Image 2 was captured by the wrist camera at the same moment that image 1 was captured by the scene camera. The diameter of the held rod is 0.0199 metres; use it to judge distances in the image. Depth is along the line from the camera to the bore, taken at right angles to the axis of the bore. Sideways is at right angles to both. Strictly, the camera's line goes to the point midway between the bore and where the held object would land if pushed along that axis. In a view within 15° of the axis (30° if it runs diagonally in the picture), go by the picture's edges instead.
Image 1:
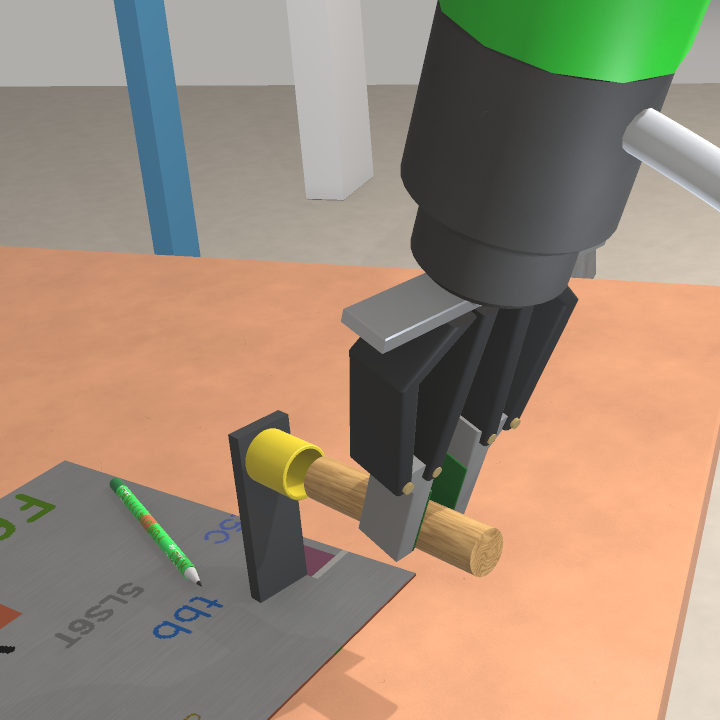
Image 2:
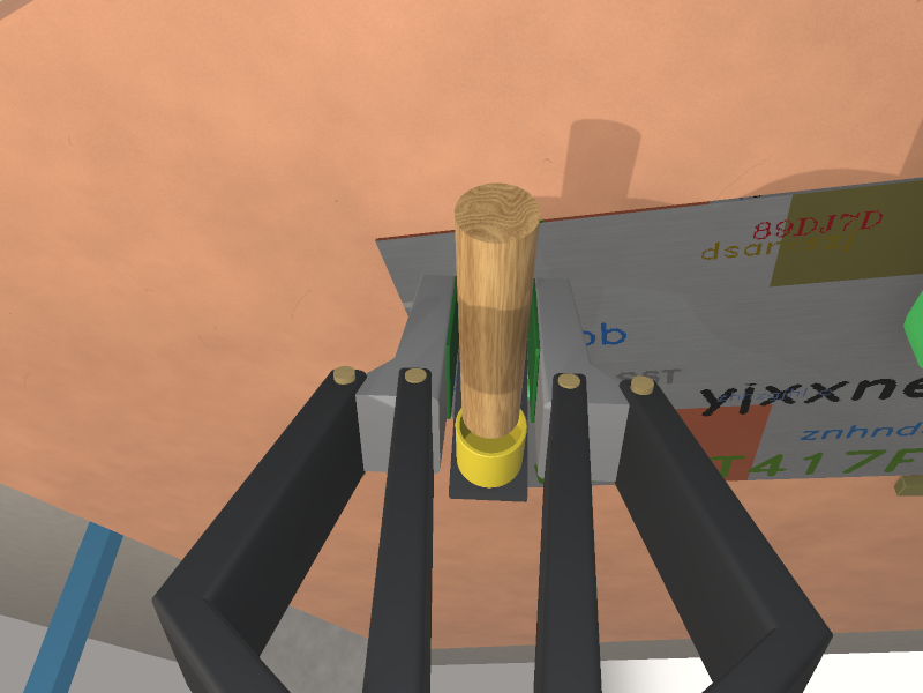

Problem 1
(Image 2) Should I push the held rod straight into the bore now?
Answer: Yes. It's lined up and straight, so slide it straight in.
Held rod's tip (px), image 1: [320, 477]
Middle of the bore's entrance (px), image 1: [305, 472]
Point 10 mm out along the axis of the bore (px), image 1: [320, 480]
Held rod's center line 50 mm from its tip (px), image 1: [404, 515]
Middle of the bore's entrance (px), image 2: [491, 424]
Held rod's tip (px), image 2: [490, 412]
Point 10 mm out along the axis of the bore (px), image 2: [491, 410]
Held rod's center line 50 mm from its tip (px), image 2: [493, 325]
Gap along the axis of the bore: 9.9 mm
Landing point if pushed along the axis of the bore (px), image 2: [490, 426]
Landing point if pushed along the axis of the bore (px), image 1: [305, 471]
